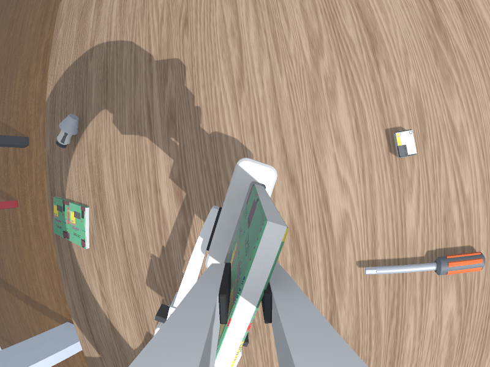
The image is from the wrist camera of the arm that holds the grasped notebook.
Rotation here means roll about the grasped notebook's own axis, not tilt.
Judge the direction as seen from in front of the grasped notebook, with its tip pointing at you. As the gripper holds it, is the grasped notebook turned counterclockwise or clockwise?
counterclockwise
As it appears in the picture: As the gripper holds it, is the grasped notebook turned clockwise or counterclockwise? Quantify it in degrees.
19 degrees clockwise
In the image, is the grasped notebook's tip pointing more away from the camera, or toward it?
away
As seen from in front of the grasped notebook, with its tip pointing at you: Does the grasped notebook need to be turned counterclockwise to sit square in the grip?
no
